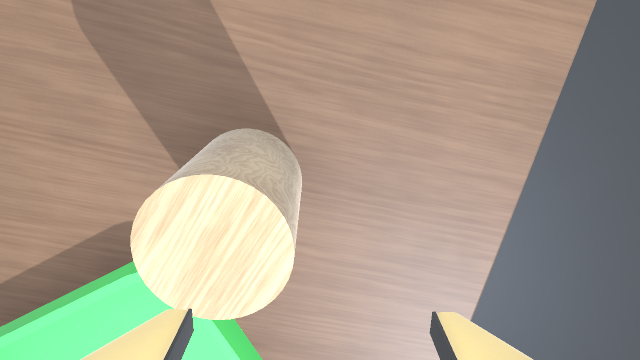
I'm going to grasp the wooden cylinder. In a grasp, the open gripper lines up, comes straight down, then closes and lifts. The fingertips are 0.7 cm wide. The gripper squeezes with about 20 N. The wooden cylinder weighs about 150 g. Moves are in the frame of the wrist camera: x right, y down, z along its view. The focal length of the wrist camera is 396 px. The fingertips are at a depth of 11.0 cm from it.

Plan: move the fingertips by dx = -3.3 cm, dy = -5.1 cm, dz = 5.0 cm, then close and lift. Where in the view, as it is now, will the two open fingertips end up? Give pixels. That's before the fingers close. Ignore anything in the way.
(150, 149) and (314, 151)

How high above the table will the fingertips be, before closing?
6.3 cm

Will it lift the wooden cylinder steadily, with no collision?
No

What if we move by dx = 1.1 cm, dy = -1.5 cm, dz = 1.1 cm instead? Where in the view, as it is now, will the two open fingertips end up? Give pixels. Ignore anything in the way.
(241, 258) and (457, 260)

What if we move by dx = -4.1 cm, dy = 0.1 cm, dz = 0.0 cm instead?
(43, 324) and (282, 326)
